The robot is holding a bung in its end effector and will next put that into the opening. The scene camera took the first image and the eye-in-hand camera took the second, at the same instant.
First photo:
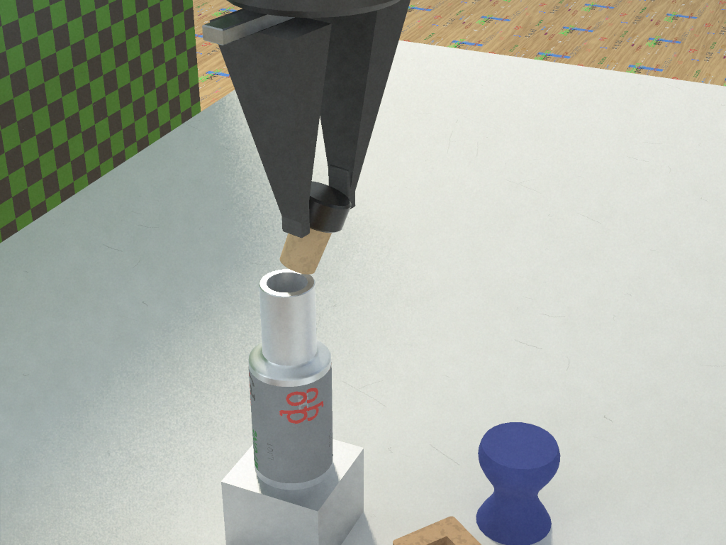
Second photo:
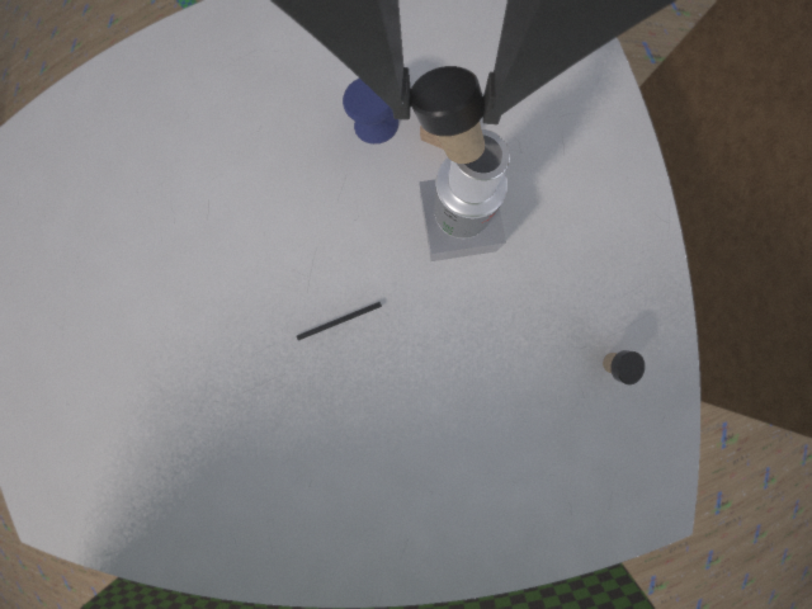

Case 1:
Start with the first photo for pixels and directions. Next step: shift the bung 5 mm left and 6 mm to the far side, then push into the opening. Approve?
Not yet. That move goes the wrong way. Swing the bung's back end 21.0 deg left and 4.8 deg to the near side, pivoting on its tip. Shift the bung 5 mm left and 6 mm to the near side. Then push it straight in.
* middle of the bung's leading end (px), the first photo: x=297, y=264
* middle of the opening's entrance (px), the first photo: x=287, y=282
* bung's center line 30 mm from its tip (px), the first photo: x=320, y=204
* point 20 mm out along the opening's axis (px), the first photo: x=285, y=242
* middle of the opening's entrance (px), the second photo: x=481, y=153
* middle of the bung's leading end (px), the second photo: x=465, y=147
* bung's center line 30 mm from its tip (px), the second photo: x=446, y=98
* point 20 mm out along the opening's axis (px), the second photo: x=488, y=133
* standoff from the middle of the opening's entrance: 5 mm
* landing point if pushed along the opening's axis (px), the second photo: x=463, y=152
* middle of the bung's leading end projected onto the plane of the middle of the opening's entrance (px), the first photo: x=297, y=275
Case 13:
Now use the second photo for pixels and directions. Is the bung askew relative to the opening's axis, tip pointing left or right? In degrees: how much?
right, 19.5 deg
